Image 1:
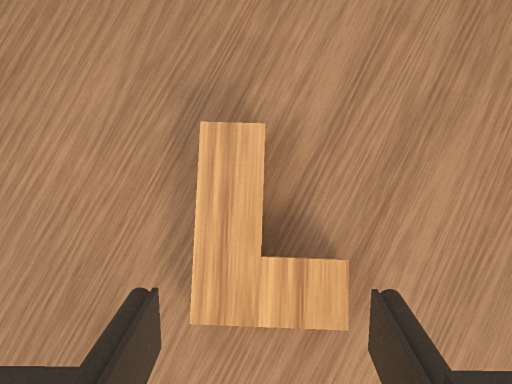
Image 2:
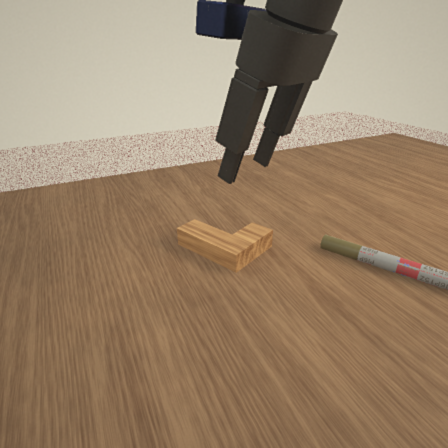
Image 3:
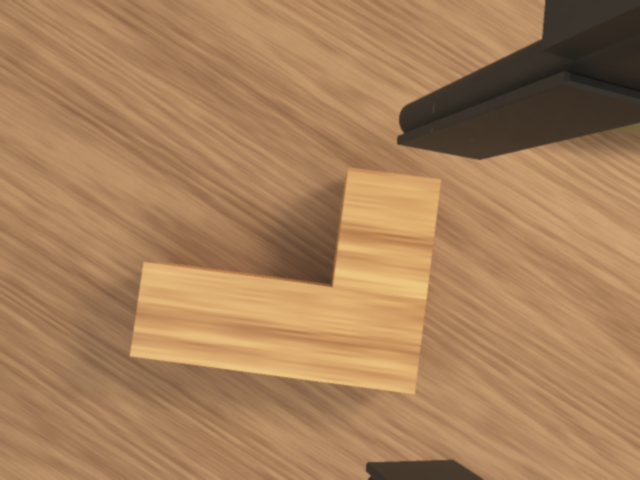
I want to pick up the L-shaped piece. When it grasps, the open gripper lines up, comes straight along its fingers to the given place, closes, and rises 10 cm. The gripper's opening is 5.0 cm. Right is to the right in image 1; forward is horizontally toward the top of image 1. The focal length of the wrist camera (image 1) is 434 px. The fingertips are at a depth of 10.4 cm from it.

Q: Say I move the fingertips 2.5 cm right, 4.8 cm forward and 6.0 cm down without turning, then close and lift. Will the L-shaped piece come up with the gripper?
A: No.

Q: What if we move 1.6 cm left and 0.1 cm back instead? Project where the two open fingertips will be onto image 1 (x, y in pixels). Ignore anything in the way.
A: [92, 320] and [300, 321]

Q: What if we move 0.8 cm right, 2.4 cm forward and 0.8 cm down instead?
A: [200, 219] and [389, 220]

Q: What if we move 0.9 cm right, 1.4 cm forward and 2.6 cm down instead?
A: [212, 256] and [378, 257]

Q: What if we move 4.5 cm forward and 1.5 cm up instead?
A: [149, 118] and [379, 117]

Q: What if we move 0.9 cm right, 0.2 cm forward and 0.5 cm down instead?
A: [200, 304] and [399, 306]
